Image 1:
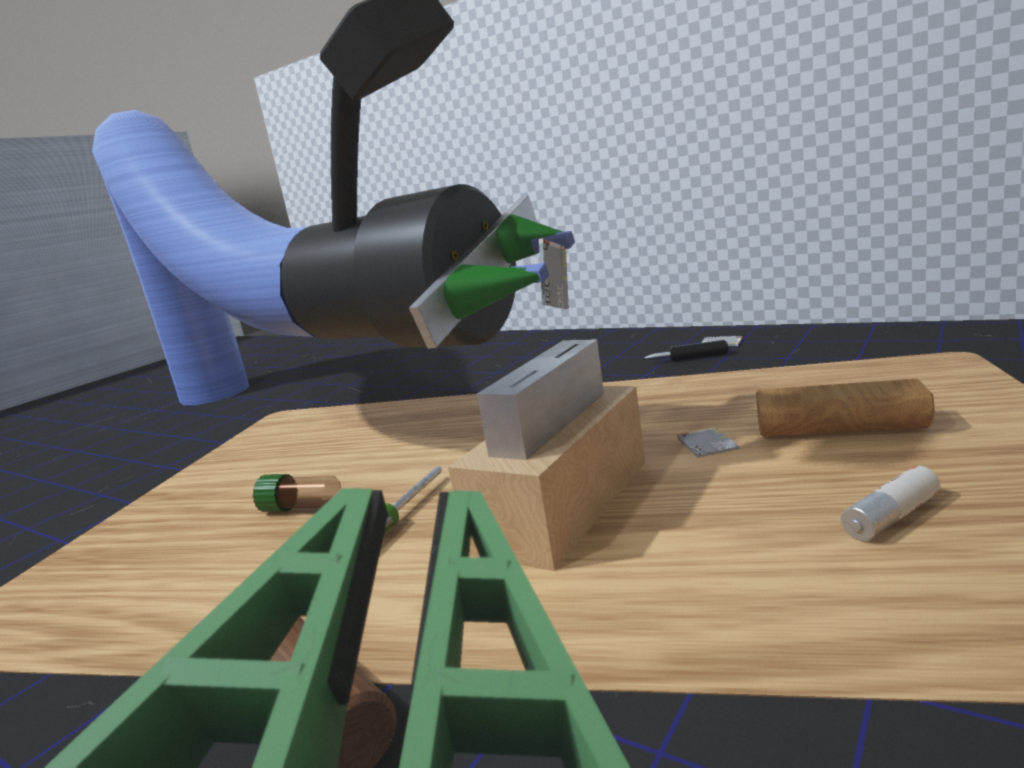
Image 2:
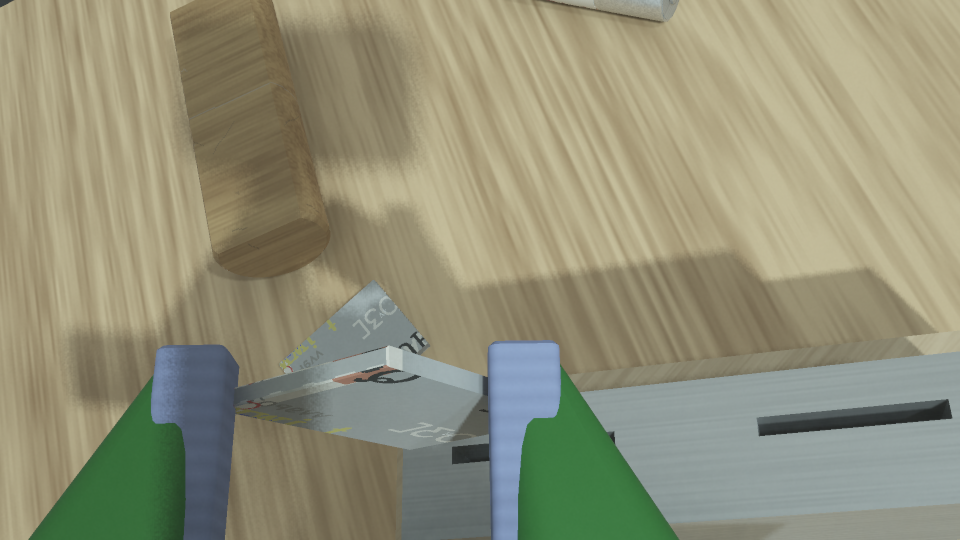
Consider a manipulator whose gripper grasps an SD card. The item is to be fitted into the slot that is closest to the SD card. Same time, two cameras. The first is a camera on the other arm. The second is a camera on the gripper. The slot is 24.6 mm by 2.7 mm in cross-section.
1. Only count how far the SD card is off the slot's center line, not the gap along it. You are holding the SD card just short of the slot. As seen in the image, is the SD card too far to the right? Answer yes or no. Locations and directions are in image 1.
No
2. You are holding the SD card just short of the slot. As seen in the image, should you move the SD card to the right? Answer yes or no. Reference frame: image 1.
Yes
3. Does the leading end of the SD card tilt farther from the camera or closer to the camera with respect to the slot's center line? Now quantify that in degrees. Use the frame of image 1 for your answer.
18° closer
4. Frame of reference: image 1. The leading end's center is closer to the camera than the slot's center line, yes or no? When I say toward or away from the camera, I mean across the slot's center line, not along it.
No
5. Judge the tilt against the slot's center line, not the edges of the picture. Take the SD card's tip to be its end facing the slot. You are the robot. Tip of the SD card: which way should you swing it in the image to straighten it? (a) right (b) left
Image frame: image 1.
a
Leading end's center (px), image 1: (555, 306)
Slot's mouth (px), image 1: (567, 350)
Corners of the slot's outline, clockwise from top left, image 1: (553, 357), (575, 344), (579, 344), (558, 357)
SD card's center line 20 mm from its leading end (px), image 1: (553, 267)
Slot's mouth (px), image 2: (531, 448)
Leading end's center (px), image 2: (484, 427)
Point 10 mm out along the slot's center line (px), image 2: (513, 430)
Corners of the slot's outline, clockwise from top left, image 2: (452, 446), (614, 431), (615, 449), (452, 464)
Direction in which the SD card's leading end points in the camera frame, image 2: [0.59, 0.27, 0.76]
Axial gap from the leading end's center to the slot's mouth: 23 mm
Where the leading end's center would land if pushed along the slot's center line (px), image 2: (531, 467)
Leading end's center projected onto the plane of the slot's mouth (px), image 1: (562, 350)
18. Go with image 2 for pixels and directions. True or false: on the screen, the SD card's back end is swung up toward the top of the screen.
False
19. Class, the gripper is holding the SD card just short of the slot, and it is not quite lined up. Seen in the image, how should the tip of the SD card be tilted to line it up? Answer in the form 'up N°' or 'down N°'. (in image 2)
down 4°
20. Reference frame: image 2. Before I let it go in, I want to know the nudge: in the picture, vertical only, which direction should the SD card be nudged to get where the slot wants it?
Up
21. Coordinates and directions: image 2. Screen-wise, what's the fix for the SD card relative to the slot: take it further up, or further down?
Take it further up on the screen.
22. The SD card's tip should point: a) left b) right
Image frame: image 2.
a
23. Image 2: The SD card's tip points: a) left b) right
b
